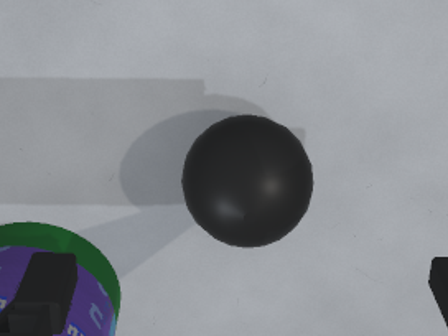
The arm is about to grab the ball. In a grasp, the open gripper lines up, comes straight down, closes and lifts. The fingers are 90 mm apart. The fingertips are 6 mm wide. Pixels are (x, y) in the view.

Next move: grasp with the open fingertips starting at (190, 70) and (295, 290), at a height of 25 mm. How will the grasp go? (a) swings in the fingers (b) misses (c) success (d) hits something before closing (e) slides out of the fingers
c
